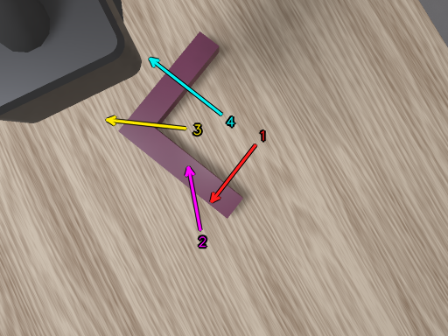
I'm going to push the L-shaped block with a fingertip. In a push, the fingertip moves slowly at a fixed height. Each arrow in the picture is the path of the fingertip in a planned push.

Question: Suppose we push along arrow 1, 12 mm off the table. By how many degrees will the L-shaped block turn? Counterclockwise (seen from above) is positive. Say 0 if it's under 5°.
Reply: -17
